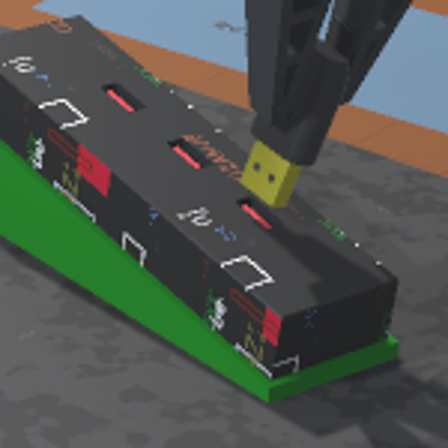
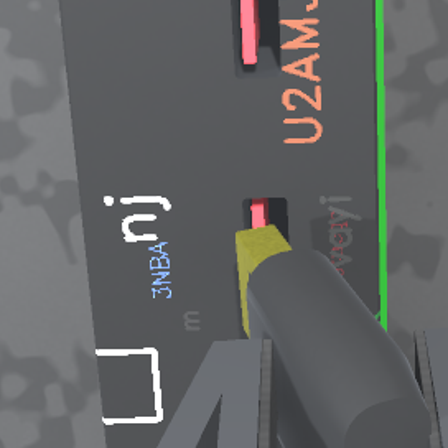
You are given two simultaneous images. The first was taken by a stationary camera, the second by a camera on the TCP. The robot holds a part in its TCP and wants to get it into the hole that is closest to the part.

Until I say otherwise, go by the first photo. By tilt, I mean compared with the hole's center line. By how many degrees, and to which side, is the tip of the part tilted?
13° to the left
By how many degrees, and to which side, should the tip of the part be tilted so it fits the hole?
13° to the right
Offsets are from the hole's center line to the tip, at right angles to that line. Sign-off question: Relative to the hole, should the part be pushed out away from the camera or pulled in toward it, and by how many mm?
Out away from the camera, 1 mm
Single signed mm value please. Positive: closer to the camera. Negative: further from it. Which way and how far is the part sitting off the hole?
1
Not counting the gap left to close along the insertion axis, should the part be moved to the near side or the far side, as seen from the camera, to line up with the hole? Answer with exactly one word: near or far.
far
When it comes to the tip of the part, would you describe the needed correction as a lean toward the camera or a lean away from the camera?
Away
